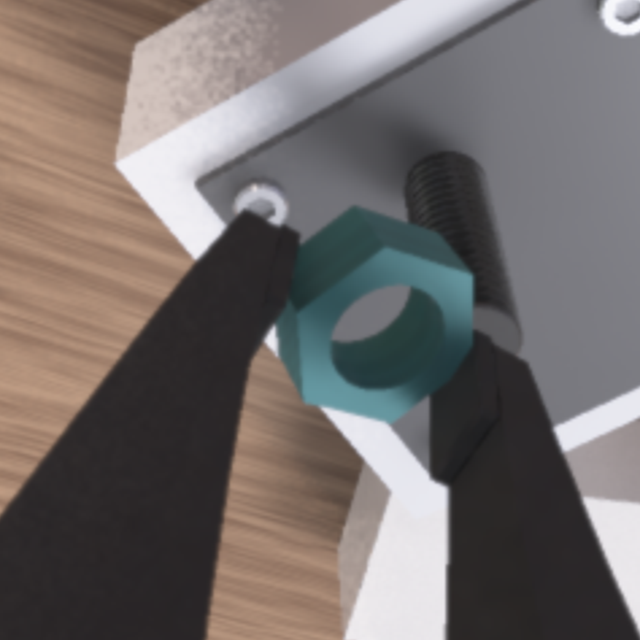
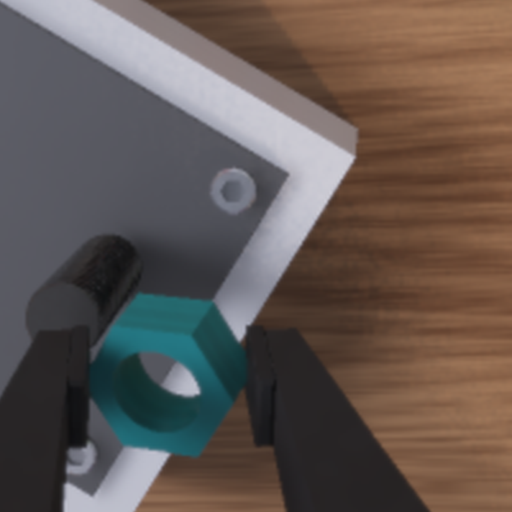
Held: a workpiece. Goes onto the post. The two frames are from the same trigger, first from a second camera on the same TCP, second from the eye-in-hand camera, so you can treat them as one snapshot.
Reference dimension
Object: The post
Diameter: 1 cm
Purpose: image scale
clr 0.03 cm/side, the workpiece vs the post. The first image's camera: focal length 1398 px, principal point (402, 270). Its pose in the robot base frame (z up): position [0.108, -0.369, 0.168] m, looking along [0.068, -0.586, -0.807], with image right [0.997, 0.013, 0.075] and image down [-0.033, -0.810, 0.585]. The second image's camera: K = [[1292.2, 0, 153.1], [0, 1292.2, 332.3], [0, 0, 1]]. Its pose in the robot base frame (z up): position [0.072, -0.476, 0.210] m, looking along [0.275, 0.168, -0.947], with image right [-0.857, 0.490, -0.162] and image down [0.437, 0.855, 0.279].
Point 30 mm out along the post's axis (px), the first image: (517, 575)
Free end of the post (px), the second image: (62, 321)
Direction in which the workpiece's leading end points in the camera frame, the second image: [0.35, -0.47, 0.81]
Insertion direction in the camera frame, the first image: [-0.07, -0.59, 0.81]
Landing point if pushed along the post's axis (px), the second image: (184, 347)
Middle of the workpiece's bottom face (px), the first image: (356, 291)
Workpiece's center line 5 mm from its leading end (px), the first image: (374, 318)
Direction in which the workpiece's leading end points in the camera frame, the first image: [-0.35, -0.47, 0.81]
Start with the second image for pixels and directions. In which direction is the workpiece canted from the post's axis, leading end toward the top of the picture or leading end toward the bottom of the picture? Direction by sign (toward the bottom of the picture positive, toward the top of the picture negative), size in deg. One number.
-12.8
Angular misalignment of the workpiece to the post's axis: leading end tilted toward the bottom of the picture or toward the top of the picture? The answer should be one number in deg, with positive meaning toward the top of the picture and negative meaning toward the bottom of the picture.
12.8
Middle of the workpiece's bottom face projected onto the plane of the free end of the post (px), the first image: (354, 268)
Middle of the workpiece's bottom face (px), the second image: (180, 356)
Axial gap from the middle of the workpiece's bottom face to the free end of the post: 3.6 mm
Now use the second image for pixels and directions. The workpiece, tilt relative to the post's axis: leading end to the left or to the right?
Right
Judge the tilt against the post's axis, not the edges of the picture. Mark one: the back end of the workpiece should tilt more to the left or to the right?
right
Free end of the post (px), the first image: (474, 344)
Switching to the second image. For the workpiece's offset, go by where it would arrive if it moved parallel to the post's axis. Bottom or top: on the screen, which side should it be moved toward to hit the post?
top
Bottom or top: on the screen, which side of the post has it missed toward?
bottom
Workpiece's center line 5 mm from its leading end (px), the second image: (166, 377)
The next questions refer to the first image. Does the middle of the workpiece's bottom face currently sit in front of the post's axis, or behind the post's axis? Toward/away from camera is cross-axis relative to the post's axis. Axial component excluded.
In front
